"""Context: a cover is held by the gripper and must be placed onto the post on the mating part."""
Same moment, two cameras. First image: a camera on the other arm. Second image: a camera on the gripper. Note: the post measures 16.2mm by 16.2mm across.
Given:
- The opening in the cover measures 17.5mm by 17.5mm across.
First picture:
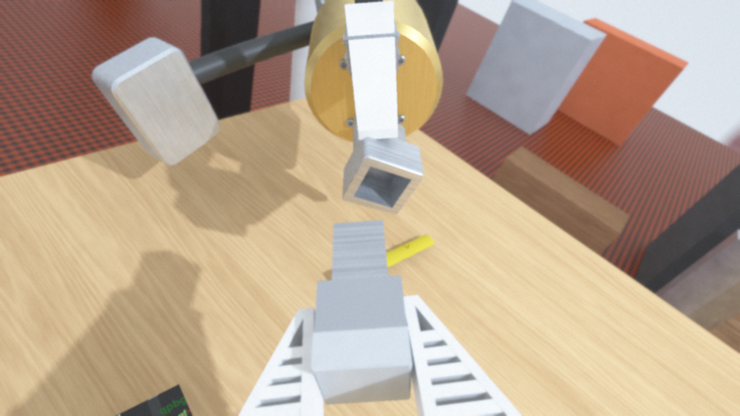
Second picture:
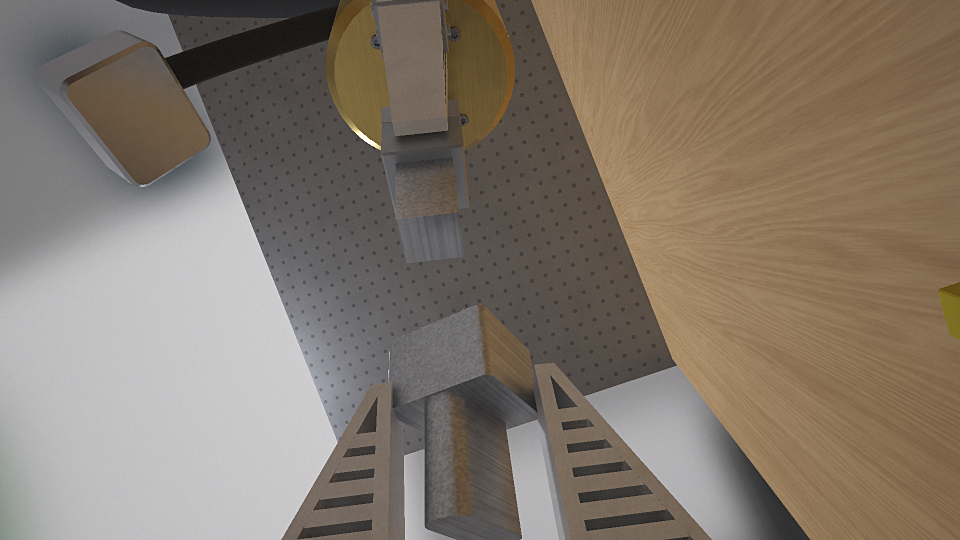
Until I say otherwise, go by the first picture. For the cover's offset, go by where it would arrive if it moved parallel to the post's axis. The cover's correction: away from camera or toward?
Toward the camera.
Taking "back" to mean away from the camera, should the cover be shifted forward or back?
forward
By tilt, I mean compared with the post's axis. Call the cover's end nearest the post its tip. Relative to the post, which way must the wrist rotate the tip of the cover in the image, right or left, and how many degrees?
Right, 2 degrees
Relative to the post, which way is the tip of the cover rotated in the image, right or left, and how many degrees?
Left, 2 degrees
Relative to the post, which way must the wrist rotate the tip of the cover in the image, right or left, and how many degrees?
Right, 2 degrees
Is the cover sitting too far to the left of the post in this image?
No
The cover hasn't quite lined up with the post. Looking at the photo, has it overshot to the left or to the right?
It has overshot to the right.
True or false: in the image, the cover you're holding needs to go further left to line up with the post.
True
